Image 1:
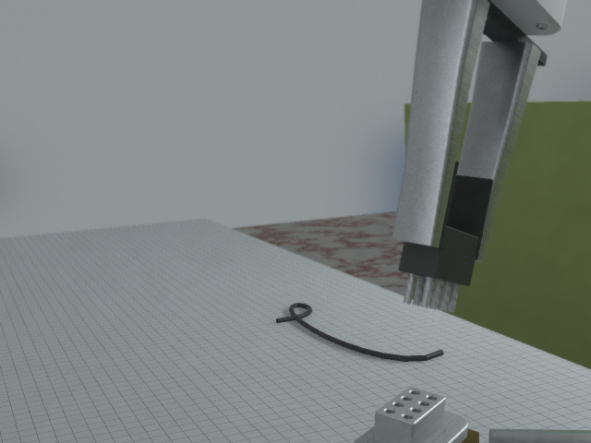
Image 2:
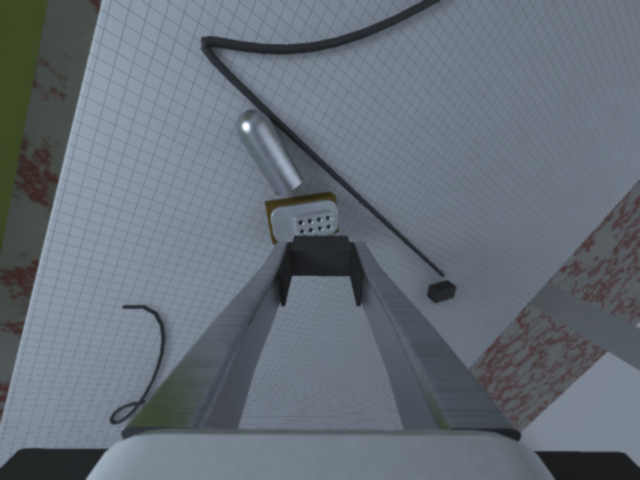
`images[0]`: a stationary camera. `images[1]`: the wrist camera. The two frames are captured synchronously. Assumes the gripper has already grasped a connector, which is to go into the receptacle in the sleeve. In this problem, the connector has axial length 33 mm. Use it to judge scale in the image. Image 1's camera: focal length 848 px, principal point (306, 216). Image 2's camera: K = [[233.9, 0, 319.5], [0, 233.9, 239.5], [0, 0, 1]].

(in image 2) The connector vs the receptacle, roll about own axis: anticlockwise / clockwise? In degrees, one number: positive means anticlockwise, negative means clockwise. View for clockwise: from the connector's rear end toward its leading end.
-6

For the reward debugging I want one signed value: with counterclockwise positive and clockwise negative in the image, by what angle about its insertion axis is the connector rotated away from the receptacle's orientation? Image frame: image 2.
-6°

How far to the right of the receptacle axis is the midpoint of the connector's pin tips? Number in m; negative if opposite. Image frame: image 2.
-0.0073

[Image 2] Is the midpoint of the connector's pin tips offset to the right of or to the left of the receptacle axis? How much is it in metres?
left, 0.0073 m

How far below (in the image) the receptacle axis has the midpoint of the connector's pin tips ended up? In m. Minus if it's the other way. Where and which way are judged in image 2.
0.0005

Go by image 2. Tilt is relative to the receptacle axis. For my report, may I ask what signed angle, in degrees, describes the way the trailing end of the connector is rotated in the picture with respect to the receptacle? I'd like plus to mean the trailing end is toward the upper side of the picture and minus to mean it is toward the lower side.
-3°

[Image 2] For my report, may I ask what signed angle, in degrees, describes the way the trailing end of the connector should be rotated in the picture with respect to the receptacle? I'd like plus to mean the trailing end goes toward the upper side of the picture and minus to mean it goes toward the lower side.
+3°
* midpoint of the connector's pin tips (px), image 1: (428, 307)
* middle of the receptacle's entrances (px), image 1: (411, 403)
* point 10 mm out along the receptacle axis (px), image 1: (413, 381)
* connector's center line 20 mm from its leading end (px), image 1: (438, 260)
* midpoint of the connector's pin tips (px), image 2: (320, 240)
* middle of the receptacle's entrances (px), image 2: (315, 225)
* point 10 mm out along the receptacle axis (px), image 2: (318, 228)
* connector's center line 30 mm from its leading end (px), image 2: (320, 260)
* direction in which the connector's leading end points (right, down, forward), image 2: [0.00, -0.36, 0.93]
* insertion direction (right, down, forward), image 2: [-0.29, -0.30, 0.91]
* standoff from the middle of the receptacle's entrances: 0.0404 m
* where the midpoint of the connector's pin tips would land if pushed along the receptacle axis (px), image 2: (306, 226)
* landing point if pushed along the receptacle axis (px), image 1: (419, 398)
